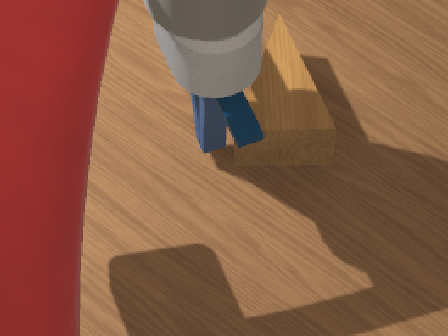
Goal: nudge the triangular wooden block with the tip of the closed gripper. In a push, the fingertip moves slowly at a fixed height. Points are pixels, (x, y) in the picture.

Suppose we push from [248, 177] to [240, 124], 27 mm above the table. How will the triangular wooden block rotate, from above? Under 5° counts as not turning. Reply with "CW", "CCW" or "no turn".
CW
